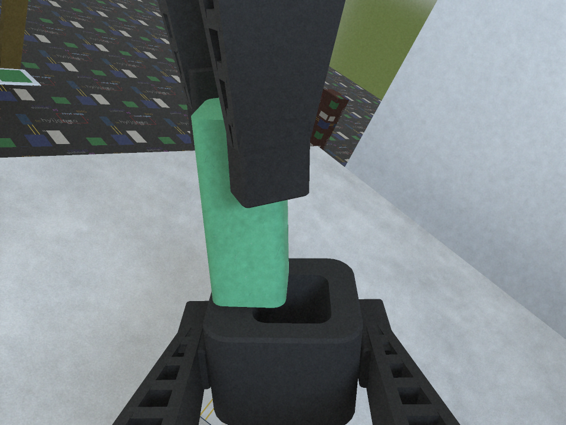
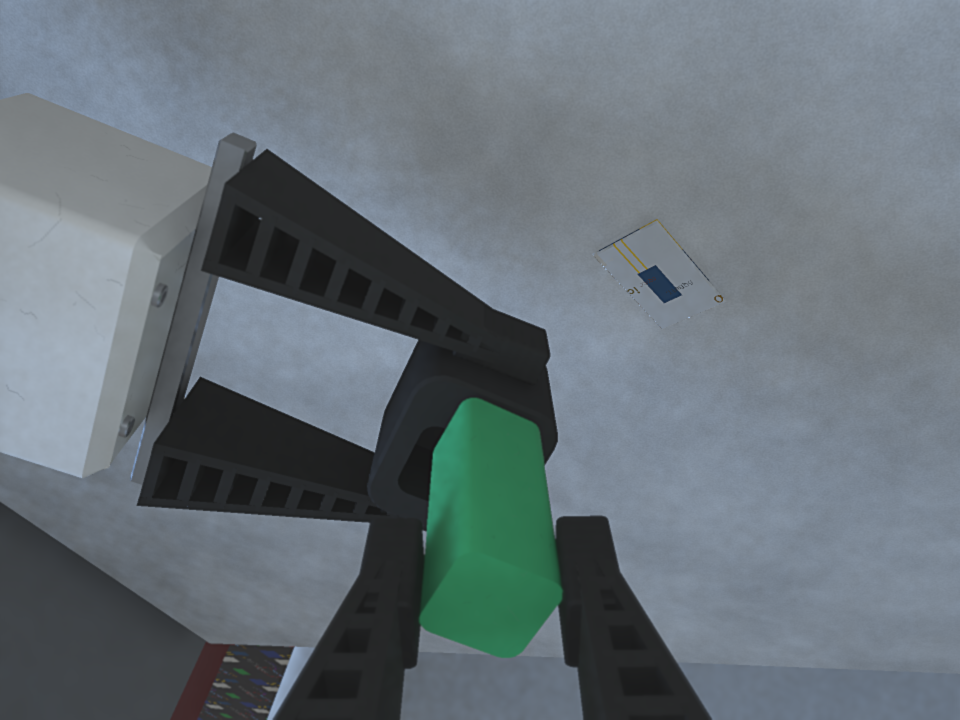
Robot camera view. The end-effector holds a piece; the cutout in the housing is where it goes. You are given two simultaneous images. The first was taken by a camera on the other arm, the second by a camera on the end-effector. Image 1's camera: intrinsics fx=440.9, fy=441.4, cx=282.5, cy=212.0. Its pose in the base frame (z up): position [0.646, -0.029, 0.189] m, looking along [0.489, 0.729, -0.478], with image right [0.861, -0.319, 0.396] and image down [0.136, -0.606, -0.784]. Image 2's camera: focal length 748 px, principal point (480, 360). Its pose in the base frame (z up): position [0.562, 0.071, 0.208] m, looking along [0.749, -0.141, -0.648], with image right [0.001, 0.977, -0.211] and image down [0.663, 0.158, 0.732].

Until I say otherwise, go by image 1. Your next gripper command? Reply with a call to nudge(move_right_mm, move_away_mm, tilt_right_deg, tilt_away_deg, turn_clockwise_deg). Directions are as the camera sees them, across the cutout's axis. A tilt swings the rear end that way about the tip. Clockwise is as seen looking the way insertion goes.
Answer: nudge(10.9, -4.9, 0, -1, -2)

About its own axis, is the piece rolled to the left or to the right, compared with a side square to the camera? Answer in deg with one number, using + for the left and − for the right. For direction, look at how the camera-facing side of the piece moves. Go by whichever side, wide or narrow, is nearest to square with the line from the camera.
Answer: +10

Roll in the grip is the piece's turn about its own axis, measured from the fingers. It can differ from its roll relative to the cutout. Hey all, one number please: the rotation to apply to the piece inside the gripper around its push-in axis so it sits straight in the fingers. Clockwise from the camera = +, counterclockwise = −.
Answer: -29°
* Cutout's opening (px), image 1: (292, 297)
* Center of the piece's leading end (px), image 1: (252, 284)
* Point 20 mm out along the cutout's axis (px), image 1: (291, 234)
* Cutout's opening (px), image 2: (449, 471)
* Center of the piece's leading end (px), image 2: (486, 443)
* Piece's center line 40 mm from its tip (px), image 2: (489, 567)
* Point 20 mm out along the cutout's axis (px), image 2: (446, 527)
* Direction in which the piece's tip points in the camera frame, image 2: [-0.01, -0.46, 0.89]
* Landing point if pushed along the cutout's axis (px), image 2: (486, 441)
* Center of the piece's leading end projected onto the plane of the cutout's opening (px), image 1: (252, 287)
